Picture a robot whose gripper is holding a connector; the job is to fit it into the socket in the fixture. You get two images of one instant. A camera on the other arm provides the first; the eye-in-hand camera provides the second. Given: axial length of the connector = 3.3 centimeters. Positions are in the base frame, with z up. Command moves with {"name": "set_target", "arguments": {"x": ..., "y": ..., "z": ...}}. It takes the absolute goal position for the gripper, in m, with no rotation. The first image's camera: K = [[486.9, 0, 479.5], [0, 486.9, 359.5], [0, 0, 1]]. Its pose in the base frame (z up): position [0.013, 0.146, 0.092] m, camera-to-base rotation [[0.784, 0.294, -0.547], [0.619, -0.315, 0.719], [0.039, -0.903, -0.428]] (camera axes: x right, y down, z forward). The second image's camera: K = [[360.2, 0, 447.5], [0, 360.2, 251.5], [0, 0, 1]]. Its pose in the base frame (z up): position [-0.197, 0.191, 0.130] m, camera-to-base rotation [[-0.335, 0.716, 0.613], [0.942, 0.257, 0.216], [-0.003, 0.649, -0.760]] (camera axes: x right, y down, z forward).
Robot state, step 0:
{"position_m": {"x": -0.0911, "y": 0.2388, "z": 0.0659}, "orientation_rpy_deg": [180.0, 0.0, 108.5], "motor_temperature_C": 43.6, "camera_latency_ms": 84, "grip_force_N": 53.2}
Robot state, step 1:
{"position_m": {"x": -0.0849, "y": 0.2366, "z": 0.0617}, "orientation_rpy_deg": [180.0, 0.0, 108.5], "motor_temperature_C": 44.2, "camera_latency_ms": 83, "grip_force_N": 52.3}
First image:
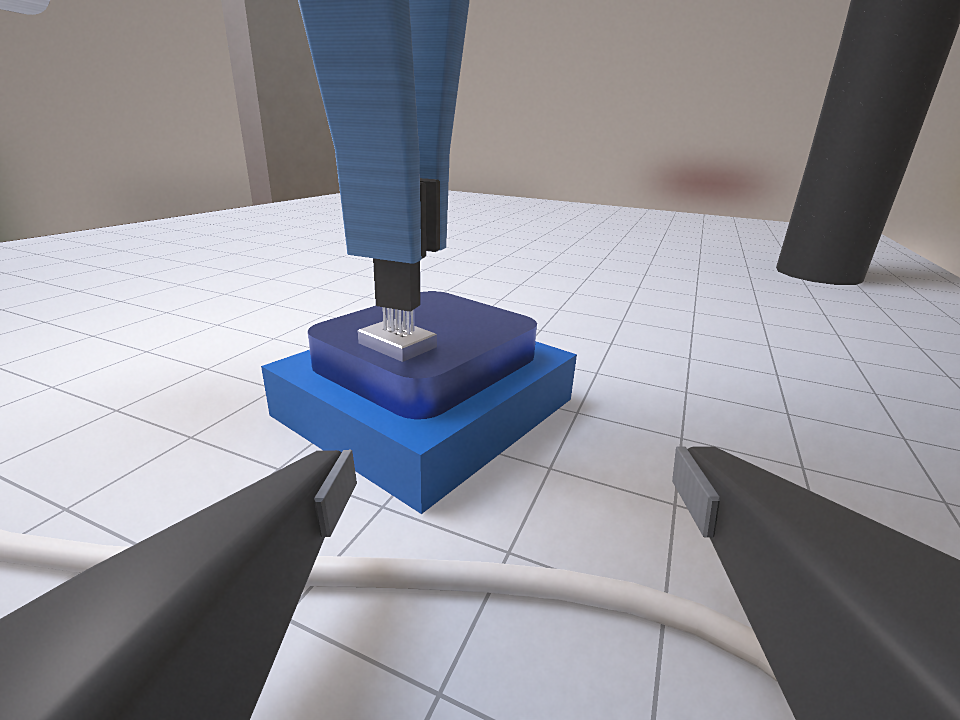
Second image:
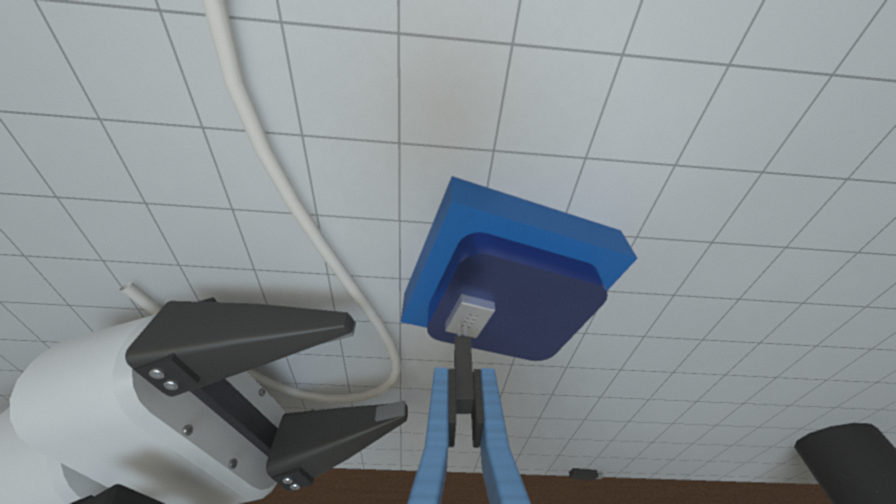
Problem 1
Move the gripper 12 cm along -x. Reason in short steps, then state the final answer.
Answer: Now at {"x": -0.0849, "y": 0.2366, "z": 0.0617}
Move by {"x": -0.1200, "y": 0.0000, "z": 0.0000}
x: -0.0849 - 0.1200 = -0.2049
y: 0.2366 + 0.0000 = 0.2366
z: 0.0617 + 0.0000 = 0.0617
Answer: {"name": "set_target", "arguments": {"x": -0.2049, "y": 0.2366, "z": 0.0617}}
